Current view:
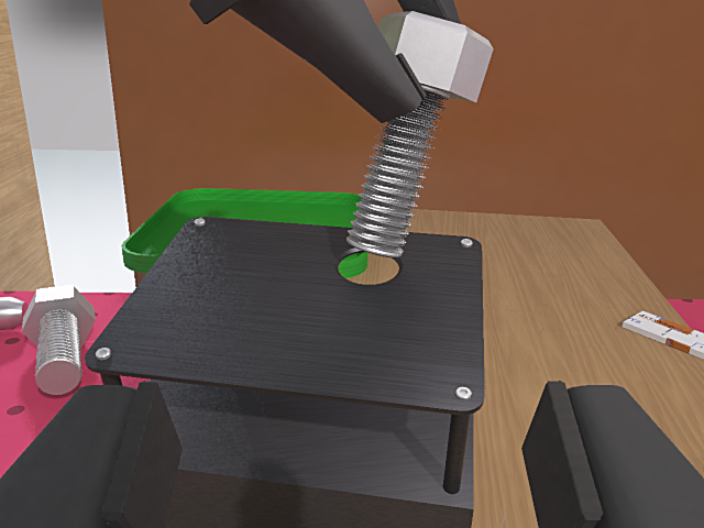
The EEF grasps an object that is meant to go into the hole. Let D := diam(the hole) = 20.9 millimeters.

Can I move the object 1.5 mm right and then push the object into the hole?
No. That move goes the wrong way. Tilt the object's back end 15° left and 21° toward the camera, pivoting on its leading end. Shift the object 1.5 mm left. Then push it straight in.

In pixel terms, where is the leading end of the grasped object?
(373,248)

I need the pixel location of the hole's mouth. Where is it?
(368,264)

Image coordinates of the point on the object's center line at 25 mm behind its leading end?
(394,176)

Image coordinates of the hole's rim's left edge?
(338,264)

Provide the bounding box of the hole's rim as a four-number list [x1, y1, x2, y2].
[338, 248, 399, 282]

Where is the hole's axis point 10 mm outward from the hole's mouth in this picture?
(368,239)

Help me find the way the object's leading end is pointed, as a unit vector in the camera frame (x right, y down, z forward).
[-0.27, 0.94, 0.23]

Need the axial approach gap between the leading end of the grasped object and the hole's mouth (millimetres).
6.8

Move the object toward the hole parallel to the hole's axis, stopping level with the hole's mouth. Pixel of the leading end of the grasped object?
(373,265)

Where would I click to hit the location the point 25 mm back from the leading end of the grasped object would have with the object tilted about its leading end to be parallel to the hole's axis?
(374,180)
